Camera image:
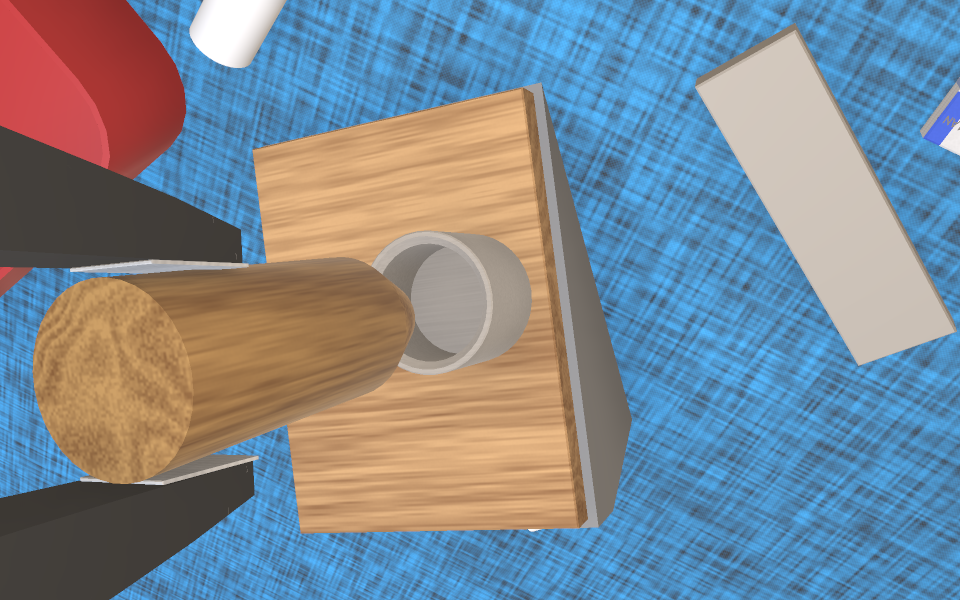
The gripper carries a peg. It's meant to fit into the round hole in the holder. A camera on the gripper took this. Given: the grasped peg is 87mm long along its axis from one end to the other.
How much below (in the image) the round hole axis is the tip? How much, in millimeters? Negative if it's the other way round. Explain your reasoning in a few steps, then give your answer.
Tip at [383, 318], round hole at [425, 303]
Gap along the axis ≈ 26.4 mm
Pushed straight in, it lands at [429, 312]
Its miss has a component of 9.5 px down in the image
Scale that way ≈ 3.63 px/mm
Offset = 9.5 / 3.63 = 2.6 mm
Final answer: 2.6

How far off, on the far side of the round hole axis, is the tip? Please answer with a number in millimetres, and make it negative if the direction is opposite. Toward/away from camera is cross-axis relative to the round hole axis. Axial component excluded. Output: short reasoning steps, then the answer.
Tip at [383, 318], round hole at [425, 303]
Gap along the axis ≈ 26.4 mm
Pushed straight in, it lands at [429, 312]
Its miss has a component of 3.4 px towards the camera
Scale that way ≈ 3.27 px/mm
Offset = 3.4 / 3.27 = 1.0 mm
Final answer: -1.0

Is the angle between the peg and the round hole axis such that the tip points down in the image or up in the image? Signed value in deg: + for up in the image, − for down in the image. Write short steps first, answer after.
Tip at [383, 318]
50 mm back along its center line: [259, 346]
If it were straight, that would be at [258, 333]
The difference has a component of 12.9 px down in the image
At about 5.18 px/mm, that's 12.9 / 5.18 = 2.5 mm
Its tail end leans asin(2.5 / 50) = 3° that way, so its tip points up in the image
Final answer: 3

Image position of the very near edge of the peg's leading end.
[414, 314]

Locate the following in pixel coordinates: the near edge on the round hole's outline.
[479, 296]

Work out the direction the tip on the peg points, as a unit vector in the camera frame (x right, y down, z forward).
[0.37, -0.09, 0.92]

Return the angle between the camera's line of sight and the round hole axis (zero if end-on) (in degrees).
26

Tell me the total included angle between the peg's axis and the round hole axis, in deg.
3
